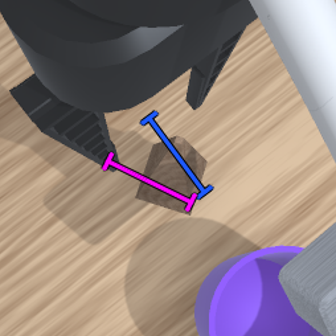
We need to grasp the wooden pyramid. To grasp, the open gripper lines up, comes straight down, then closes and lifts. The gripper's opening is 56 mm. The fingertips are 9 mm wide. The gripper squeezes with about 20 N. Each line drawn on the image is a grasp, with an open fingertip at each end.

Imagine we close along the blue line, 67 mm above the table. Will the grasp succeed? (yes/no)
yes
